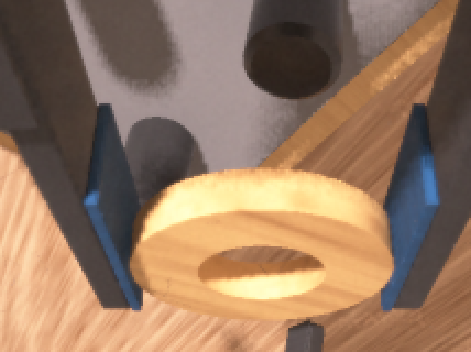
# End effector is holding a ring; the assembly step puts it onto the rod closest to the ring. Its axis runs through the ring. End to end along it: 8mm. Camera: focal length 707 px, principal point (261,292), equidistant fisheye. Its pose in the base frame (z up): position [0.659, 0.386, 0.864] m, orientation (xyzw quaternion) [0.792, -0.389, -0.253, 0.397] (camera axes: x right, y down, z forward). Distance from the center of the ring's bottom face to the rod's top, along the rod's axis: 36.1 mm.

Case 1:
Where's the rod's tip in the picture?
(291,68)
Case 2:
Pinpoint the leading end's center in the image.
(261,236)
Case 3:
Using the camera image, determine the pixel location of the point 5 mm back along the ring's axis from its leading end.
(261,261)
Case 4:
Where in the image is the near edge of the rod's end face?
(295,36)
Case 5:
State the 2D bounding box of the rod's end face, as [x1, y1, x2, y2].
[251, 35, 331, 98]
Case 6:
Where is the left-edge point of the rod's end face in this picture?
(251,64)
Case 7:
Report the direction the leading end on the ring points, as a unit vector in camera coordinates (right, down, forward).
[0.00, -0.92, 0.39]
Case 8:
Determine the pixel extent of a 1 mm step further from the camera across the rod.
3.8
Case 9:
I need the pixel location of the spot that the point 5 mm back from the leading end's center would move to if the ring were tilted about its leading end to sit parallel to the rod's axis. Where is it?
(259,258)
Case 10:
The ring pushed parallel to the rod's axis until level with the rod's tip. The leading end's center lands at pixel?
(277,108)
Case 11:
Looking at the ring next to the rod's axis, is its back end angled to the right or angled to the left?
right
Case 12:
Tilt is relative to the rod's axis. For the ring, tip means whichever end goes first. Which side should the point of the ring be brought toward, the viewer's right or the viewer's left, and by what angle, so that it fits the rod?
The viewer's right, 6°
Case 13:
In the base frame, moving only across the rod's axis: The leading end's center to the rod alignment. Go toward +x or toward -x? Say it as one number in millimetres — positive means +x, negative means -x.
11.0
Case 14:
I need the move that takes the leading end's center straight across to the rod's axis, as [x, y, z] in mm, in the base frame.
[11.0, 4.3, 0.0]
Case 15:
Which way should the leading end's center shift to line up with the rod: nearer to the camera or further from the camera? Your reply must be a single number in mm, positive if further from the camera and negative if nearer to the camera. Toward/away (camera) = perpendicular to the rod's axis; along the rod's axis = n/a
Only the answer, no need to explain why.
-11.7
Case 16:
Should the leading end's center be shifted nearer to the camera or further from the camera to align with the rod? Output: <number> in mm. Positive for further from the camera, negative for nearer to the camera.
-11.7
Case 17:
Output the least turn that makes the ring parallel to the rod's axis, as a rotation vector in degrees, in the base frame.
[-11, 6, 0]
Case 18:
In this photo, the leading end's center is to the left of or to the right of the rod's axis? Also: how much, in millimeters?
2.1 mm left
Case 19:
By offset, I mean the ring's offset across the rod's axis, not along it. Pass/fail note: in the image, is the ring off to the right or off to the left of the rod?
Off to the left
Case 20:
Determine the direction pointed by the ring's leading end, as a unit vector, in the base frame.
[0.11, 0.18, -0.98]
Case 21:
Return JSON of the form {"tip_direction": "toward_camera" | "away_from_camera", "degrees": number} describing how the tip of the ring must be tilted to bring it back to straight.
{"tip_direction": "away_from_camera", "degrees": 11}
